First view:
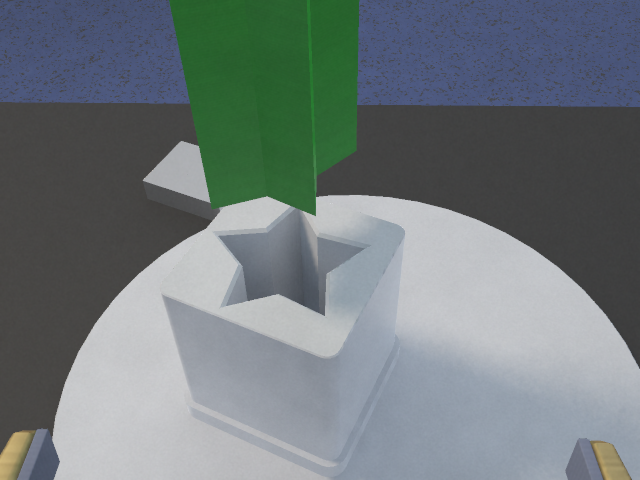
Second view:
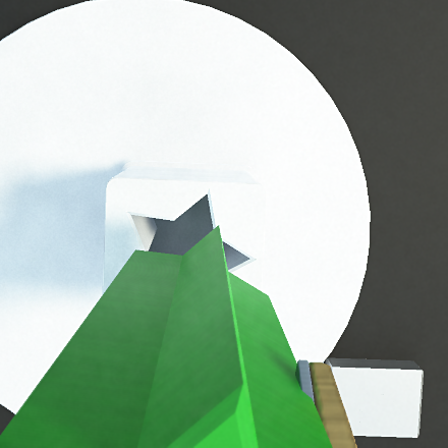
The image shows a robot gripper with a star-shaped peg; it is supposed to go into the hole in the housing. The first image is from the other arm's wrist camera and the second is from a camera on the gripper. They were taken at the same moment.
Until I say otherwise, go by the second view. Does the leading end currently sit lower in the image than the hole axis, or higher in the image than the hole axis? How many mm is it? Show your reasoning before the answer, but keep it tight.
Leading end at (194, 293), hole at (183, 256)
Gap along the axis ≈ 28.1 mm
Pushed straight in, it lands at (195, 271)
Its miss has a component of 14.5 px toward the bottom of the picture
Scale that way ≈ 2.91 px/mm
Offset = 14.5 / 2.91 = 5.0 mm
Answer: lower, 5.0 mm

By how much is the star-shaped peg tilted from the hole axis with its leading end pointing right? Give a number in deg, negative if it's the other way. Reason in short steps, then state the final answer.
Leading end at (194, 293)
50 mm back along its center line: (190, 344)
If it were straight, that would be at (192, 354)
The difference has a component of 2.7 px left
At about 4.63 px/mm, that's 2.7 / 4.63 = 0.6 mm
Its rear end leans asin(0.6 / 50) = 1° that way, so its leading end points right
Answer: 1

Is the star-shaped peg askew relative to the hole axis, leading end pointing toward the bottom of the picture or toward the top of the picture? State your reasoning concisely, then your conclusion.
Leading end at (194, 293)
50 mm back along its center line: (190, 344)
If it were straight, that would be at (192, 354)
The difference has a component of 9.9 px toward the top of the picture
At about 4.5 px/mm, that's 9.9 / 4.5 = 2.2 mm
Its rear end leans asin(2.2 / 50) = 3° that way, so its leading end points toward the bottom of the picture
Answer: down

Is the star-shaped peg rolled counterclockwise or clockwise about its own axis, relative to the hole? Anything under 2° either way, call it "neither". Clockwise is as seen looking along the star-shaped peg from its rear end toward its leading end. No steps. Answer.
neither

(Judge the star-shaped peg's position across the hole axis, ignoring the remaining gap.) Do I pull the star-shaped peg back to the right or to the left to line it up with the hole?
left

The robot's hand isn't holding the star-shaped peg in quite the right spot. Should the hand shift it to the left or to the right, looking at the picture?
It should shift it to the left.

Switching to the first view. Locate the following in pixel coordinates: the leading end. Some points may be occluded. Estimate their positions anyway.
(274, 167)

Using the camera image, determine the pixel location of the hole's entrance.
(286, 257)

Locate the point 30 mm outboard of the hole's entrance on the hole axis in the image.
(280, 177)

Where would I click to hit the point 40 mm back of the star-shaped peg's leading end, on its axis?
(261, 30)

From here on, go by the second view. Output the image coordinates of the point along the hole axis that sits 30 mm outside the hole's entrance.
(180, 278)

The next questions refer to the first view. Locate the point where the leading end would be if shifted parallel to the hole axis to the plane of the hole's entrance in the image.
(281, 241)

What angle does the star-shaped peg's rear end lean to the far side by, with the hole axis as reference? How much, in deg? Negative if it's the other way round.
-3

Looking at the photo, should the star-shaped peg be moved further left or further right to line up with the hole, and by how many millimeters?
Further right, 1.1 mm
